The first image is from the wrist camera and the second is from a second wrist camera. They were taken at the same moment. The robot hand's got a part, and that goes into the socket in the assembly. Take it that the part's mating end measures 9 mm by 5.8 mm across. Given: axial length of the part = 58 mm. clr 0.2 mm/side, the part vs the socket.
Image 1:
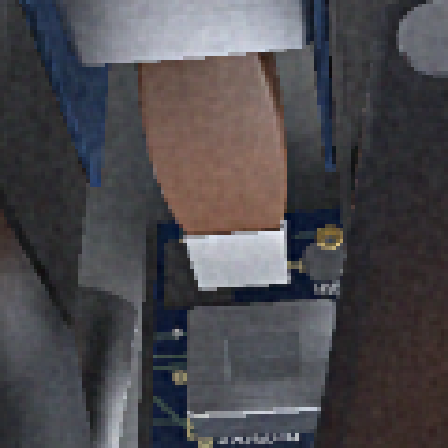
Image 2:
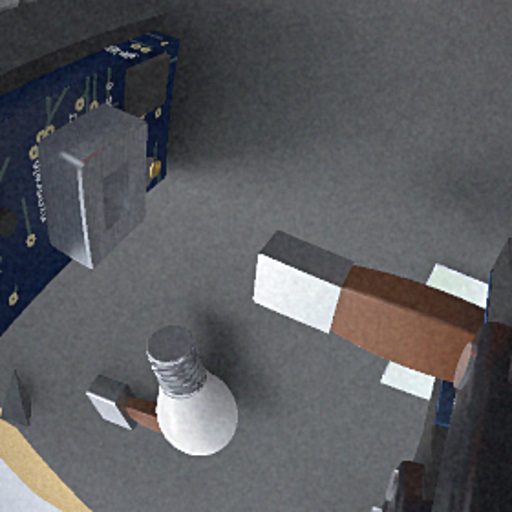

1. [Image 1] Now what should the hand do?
It's lined up and straight, so guide it straight in.
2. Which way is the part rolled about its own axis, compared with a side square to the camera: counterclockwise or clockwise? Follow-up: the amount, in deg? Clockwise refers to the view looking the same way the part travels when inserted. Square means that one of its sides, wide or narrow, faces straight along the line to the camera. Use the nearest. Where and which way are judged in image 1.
8 degrees clockwise
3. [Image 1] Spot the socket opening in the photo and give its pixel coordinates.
(262, 356)
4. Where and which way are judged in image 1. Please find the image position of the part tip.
(243, 263)
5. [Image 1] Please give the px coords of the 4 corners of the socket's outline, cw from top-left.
(224, 337), (299, 331), (301, 375), (224, 380)
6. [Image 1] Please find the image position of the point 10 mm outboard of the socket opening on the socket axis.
(256, 326)
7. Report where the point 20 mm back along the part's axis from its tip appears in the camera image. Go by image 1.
(223, 161)
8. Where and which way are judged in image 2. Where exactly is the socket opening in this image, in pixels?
(117, 195)
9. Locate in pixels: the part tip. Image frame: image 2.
(264, 265)
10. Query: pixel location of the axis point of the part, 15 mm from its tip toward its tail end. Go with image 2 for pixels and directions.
(362, 306)
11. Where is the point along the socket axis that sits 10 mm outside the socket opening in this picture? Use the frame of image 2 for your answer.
(165, 219)
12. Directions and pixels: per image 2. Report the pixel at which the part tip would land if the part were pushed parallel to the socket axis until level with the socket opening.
(117, 195)
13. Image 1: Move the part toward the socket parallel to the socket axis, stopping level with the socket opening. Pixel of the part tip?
(262, 356)
